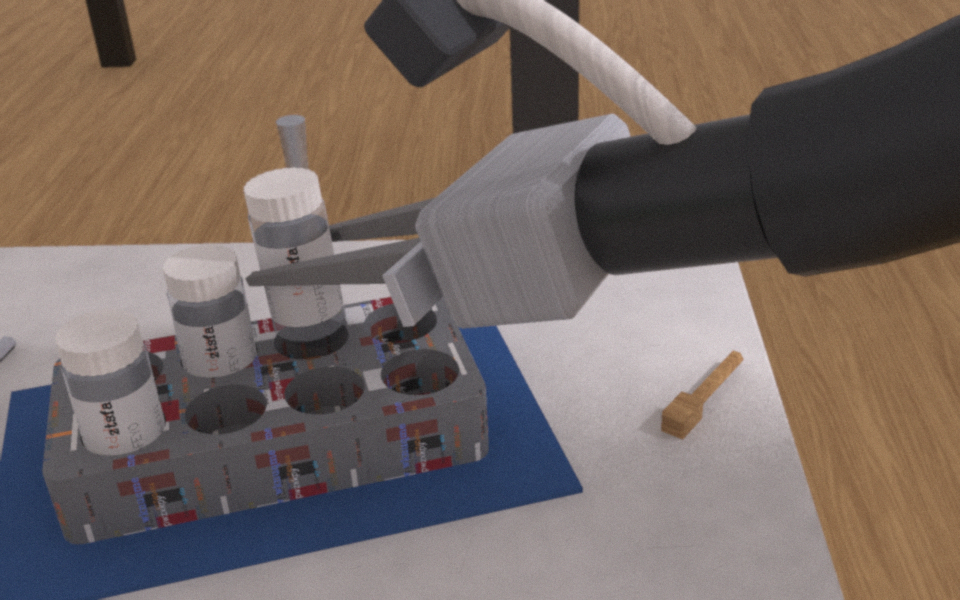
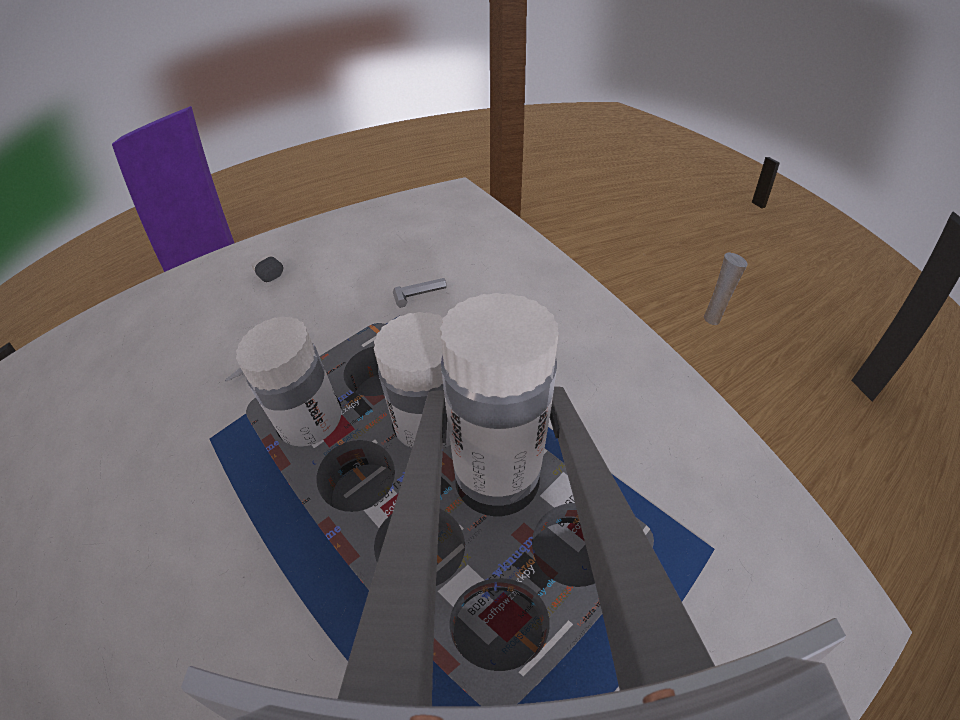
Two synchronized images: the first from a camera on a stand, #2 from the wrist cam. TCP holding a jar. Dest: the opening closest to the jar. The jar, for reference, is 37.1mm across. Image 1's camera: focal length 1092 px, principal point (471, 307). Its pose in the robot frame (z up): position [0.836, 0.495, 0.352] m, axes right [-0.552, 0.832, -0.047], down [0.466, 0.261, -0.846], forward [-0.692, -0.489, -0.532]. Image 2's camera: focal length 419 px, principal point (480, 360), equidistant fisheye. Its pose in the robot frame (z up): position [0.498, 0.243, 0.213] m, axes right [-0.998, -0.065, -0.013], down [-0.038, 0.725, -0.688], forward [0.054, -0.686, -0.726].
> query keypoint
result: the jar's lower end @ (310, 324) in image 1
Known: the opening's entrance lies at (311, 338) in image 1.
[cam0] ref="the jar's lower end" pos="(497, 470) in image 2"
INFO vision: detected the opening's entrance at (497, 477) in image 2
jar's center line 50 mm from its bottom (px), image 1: (292, 237)
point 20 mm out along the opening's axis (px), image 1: (306, 305)
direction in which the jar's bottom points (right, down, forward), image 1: [0.11, 0.85, 0.51]
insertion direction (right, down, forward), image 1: [0.05, 0.85, 0.53]
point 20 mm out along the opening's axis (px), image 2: (498, 455)
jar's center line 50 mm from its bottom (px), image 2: (498, 392)
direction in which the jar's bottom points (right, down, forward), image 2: [0.02, 0.73, 0.68]
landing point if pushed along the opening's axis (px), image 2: (496, 479)
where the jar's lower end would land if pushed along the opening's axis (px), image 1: (312, 339)
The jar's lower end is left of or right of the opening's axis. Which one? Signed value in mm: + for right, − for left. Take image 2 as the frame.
-0.2
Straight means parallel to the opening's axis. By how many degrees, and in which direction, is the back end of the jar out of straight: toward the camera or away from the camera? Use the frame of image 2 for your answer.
4°, away from the camera
